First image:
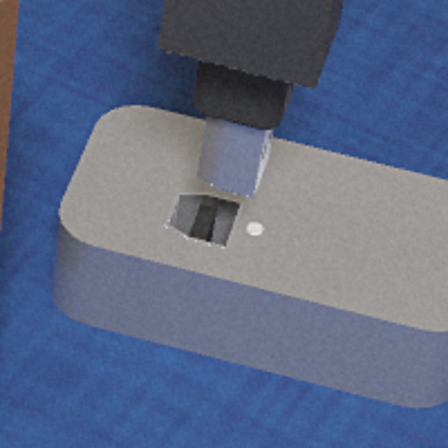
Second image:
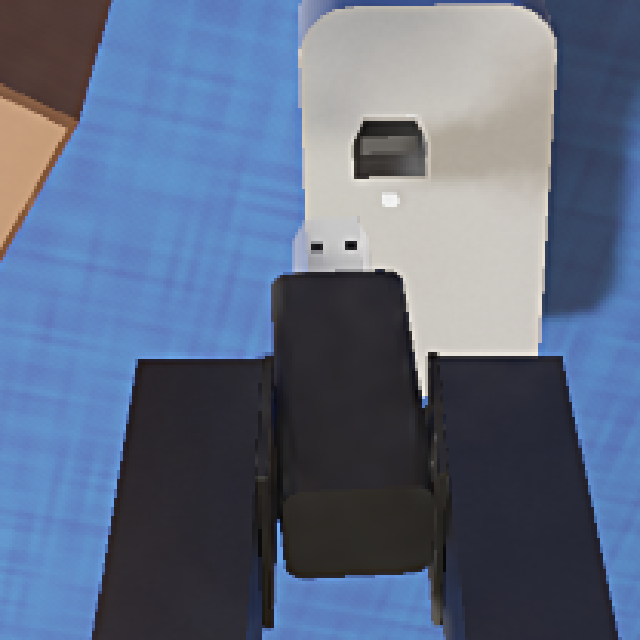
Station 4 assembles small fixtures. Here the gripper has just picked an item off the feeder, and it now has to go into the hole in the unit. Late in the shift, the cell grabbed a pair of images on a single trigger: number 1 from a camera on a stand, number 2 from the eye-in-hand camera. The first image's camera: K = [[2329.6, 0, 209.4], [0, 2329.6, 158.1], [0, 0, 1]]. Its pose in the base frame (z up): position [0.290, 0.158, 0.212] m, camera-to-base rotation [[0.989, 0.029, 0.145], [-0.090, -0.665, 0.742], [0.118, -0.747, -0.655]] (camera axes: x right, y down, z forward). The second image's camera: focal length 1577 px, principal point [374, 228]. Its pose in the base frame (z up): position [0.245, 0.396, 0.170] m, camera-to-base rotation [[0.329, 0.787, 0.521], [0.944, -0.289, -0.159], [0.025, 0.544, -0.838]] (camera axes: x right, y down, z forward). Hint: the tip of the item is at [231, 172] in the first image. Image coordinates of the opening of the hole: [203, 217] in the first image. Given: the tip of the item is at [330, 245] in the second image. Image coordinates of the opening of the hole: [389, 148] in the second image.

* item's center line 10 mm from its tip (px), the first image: [243, 106]
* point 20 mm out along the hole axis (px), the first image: [222, 96]
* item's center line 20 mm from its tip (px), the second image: [342, 360]
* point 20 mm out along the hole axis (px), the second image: [396, 246]
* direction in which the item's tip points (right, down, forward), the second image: [-0.08, -0.55, 0.83]
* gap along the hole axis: 14.5 mm
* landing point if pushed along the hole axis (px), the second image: [330, 175]
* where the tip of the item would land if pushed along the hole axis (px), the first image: [216, 259]

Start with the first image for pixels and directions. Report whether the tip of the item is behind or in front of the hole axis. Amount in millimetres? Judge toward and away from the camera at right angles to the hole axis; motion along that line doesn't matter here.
7.2 mm in front

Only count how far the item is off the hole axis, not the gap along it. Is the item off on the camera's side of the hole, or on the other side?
the camera's side

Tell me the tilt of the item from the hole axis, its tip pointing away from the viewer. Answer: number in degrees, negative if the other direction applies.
-3

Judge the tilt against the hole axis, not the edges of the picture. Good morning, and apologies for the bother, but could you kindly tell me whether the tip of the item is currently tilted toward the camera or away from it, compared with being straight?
Toward

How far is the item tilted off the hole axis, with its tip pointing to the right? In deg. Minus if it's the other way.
-1

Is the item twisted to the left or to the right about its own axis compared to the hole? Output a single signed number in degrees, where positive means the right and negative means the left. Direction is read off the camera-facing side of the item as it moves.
-1

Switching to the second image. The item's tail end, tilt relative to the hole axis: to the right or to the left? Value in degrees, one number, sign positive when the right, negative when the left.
3

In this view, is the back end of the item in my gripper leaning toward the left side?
No
